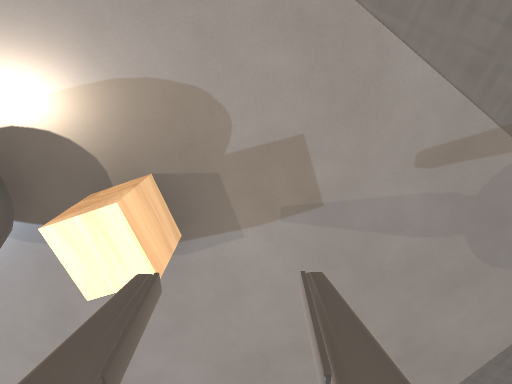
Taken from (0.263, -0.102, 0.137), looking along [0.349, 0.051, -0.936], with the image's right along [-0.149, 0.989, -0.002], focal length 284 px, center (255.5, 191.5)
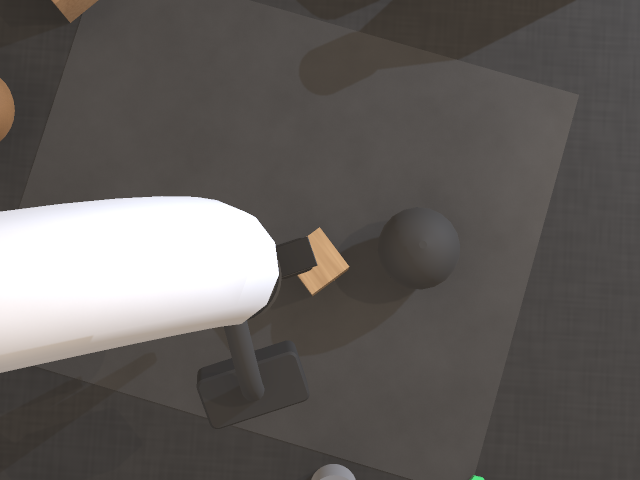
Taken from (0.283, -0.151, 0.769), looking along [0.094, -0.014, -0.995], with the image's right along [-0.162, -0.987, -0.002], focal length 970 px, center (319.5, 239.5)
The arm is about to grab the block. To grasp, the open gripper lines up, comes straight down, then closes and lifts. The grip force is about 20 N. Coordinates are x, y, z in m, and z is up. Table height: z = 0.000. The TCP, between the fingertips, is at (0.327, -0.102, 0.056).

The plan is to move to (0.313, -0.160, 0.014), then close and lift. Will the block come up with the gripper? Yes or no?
No

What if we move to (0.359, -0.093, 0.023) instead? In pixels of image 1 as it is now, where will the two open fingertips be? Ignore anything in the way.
(197, 292) and (294, 291)
